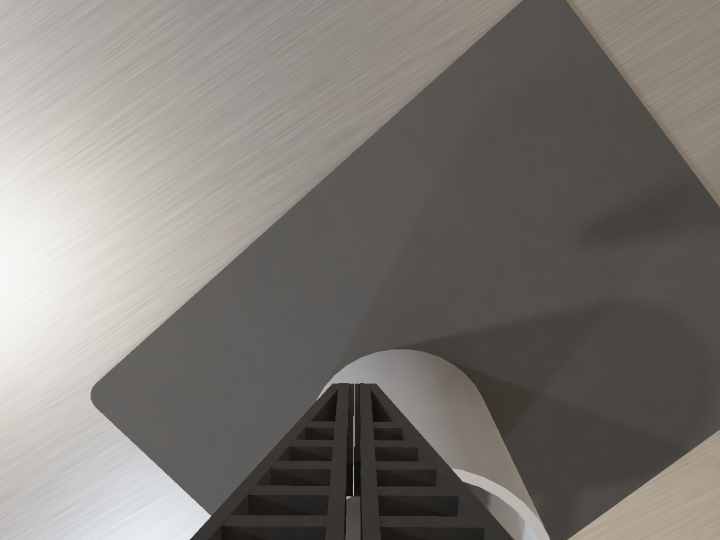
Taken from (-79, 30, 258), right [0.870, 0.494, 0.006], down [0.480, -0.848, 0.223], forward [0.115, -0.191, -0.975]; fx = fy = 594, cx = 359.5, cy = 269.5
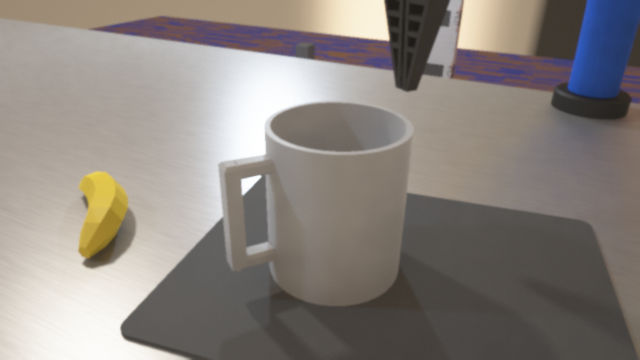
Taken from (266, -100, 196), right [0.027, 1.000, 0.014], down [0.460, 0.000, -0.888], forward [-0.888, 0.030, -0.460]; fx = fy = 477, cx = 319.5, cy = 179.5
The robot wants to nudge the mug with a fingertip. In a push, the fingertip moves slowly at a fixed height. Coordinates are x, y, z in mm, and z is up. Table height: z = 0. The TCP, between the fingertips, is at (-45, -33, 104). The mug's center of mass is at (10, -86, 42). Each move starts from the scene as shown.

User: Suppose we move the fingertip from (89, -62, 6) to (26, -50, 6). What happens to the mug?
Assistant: It slides, and turns counterclockwise by about 40° (seen from above).

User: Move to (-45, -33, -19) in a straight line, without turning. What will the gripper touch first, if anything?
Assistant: The table

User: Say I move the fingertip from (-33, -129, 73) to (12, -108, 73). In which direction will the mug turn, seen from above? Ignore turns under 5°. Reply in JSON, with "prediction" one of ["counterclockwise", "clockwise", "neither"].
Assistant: {"prediction": "counterclockwise"}

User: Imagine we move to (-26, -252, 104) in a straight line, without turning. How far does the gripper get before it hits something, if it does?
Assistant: All the way

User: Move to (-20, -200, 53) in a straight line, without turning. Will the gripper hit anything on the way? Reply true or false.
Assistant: true

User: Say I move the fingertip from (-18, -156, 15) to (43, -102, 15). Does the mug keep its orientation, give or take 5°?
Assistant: No

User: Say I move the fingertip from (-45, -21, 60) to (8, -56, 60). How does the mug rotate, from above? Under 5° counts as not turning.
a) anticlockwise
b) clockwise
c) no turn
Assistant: b

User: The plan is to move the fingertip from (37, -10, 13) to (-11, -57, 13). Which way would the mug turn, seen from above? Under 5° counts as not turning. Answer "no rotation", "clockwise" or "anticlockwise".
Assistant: anticlockwise
